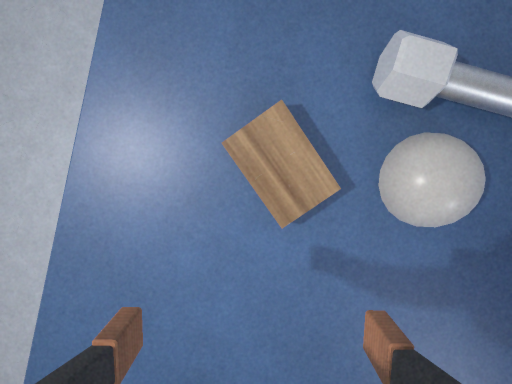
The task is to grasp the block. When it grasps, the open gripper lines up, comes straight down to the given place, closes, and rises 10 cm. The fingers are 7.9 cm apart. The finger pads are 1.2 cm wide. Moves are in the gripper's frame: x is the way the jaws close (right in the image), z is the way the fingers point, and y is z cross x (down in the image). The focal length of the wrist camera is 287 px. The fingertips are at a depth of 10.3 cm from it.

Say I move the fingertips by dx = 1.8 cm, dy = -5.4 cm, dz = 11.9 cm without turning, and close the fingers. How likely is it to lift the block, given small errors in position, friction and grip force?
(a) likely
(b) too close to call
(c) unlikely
a

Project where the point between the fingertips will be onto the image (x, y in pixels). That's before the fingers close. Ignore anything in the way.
(279, 164)
